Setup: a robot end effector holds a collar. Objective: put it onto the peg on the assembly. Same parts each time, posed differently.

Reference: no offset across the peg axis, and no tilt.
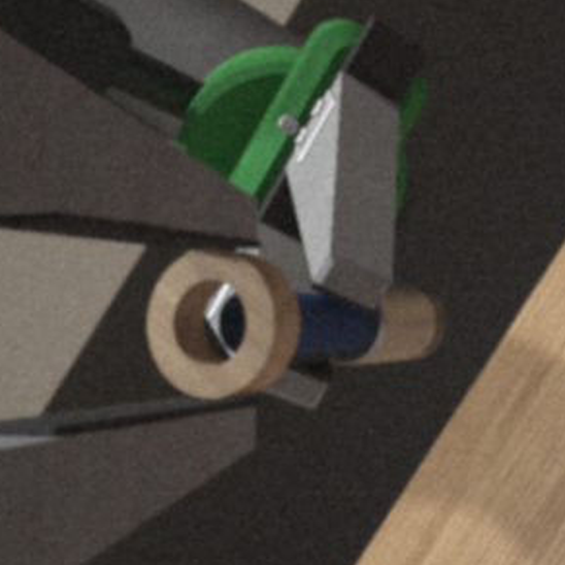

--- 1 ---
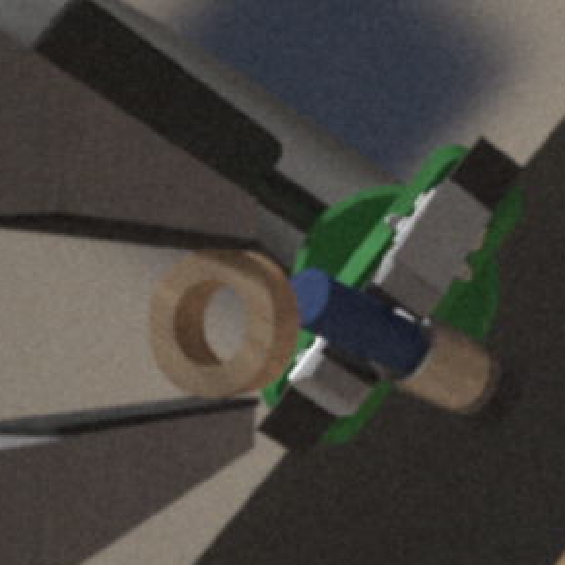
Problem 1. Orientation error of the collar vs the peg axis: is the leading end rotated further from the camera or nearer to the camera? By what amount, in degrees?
15° further
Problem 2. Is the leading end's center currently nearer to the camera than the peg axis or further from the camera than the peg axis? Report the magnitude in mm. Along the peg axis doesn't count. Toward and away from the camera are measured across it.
2.6 mm nearer
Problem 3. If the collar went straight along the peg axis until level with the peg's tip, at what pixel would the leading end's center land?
(291, 344)

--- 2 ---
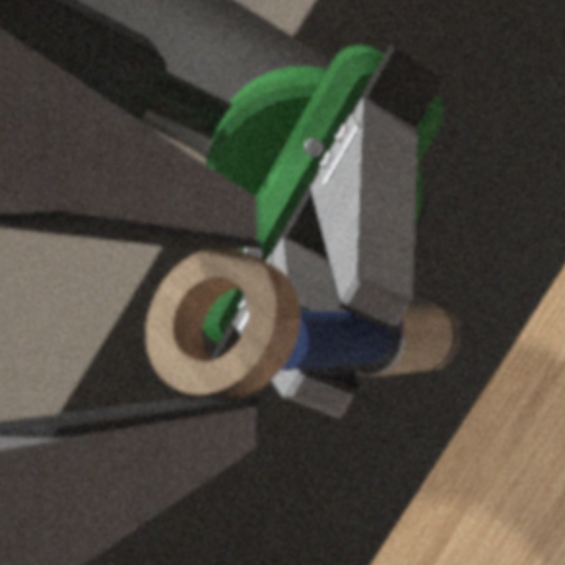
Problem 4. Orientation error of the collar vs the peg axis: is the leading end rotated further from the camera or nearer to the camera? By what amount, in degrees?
2° further
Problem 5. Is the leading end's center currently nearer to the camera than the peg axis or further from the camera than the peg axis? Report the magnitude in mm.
2.9 mm nearer
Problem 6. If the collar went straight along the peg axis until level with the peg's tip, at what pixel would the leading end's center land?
(296, 326)

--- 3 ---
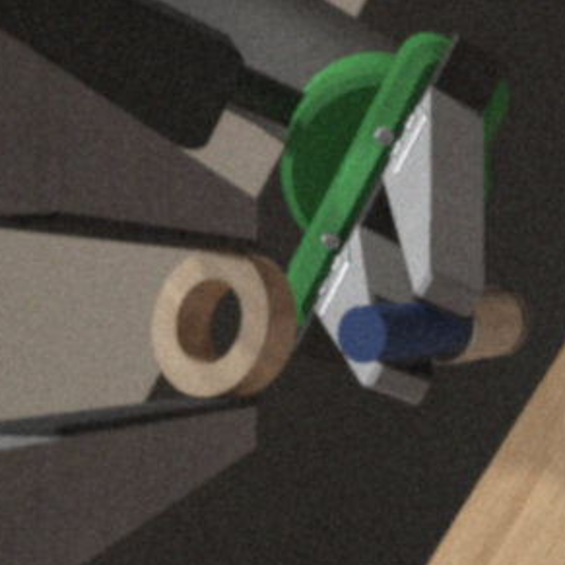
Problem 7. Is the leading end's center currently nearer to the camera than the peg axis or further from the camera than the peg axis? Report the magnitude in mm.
4.1 mm further
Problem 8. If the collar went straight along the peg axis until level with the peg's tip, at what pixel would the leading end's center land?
(340, 318)

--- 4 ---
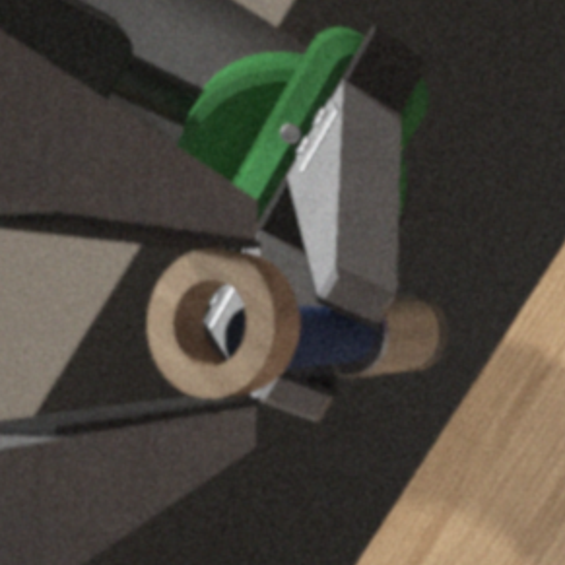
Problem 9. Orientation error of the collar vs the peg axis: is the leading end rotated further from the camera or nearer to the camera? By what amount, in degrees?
0°
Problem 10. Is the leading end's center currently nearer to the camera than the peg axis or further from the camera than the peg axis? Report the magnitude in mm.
0.6 mm further
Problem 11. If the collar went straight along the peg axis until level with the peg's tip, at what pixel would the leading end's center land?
(248, 322)

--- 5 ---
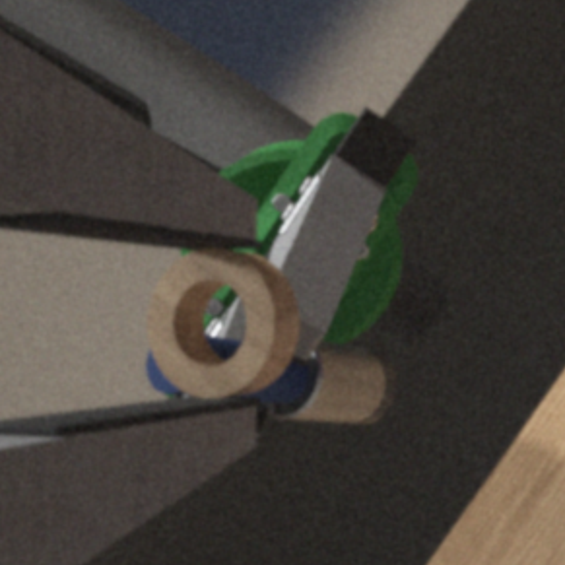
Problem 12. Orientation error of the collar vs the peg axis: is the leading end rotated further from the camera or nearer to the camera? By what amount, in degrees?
5° further
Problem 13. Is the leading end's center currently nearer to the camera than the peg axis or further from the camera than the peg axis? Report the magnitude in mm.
14.5 mm nearer
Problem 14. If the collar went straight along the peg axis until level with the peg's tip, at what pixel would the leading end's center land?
(253, 326)
